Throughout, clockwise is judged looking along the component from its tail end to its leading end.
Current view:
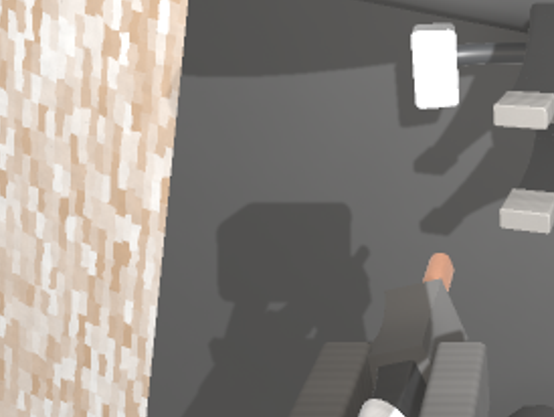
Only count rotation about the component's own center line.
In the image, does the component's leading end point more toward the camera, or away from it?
Away

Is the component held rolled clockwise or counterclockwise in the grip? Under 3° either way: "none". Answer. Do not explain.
Counterclockwise
